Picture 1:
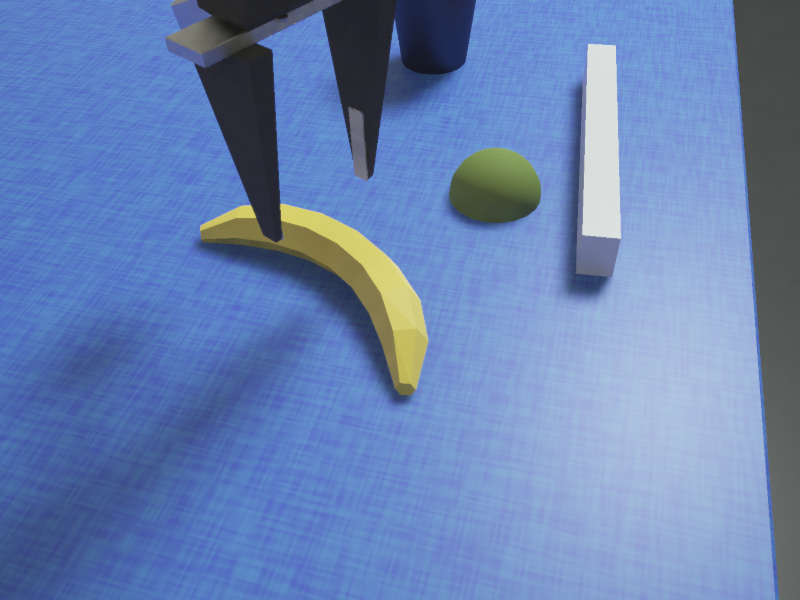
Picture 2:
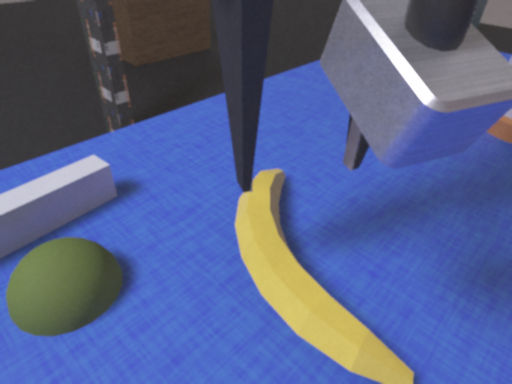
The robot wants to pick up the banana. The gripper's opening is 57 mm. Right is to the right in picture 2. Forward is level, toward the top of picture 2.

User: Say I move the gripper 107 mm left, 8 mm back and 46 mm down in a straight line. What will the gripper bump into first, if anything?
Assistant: The dome
